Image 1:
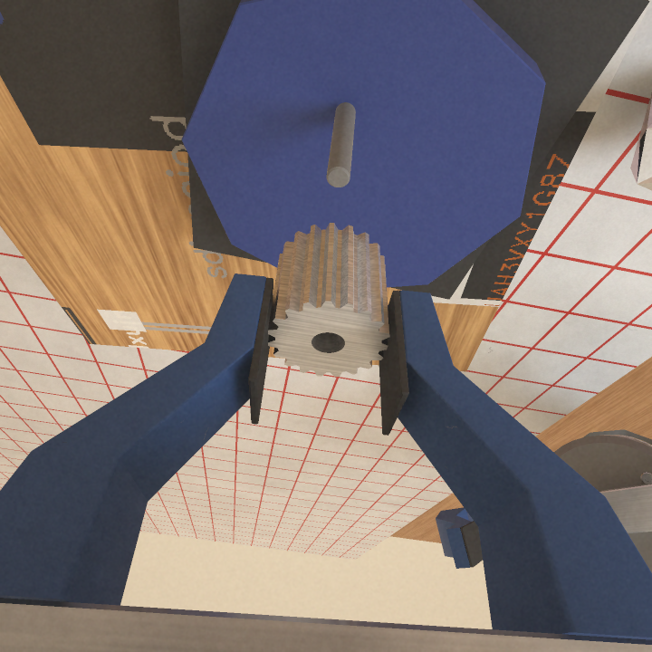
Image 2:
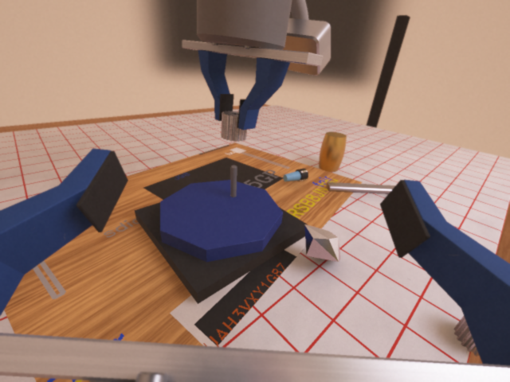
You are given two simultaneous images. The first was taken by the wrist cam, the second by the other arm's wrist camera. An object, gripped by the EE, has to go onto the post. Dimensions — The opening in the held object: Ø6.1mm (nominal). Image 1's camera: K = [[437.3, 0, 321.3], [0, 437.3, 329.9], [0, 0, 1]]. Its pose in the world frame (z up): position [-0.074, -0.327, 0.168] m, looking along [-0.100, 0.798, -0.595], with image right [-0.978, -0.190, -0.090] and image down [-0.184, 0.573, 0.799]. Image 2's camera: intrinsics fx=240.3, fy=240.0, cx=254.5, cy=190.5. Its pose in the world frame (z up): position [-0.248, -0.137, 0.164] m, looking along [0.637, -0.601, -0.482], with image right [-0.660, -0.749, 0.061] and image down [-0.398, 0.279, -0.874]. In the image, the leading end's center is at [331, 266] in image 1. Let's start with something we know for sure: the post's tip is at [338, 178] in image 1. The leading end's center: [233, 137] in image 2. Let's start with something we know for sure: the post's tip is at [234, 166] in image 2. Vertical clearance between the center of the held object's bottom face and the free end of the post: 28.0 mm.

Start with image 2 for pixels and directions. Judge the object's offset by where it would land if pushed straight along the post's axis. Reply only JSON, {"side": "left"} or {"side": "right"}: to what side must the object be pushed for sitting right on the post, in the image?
{"side": "right"}
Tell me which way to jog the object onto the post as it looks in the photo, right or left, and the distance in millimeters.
Right, 0.9 millimeters
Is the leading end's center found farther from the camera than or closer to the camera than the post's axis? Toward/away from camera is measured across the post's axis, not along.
Closer
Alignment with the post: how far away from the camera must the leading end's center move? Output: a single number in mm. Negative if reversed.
2.0
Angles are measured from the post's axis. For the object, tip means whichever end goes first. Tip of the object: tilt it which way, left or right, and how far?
4° to the right
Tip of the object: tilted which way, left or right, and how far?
4° to the left
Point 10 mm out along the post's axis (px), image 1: [335, 204]
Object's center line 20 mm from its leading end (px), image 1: [328, 341]
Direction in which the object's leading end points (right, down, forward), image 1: [0.04, -0.77, 0.63]
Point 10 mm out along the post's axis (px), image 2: [234, 156]
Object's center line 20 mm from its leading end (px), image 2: [235, 114]
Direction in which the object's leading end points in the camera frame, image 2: [-0.12, 0.87, 0.47]
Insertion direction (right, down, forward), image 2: [-0.06, 0.87, 0.48]
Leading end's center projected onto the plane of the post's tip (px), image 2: [232, 167]
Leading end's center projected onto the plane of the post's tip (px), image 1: [340, 185]
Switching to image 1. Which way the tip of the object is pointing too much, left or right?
It points too much to the left.
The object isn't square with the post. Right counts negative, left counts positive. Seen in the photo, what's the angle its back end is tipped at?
-2°
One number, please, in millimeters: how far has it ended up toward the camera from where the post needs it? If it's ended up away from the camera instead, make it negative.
-2.0 mm
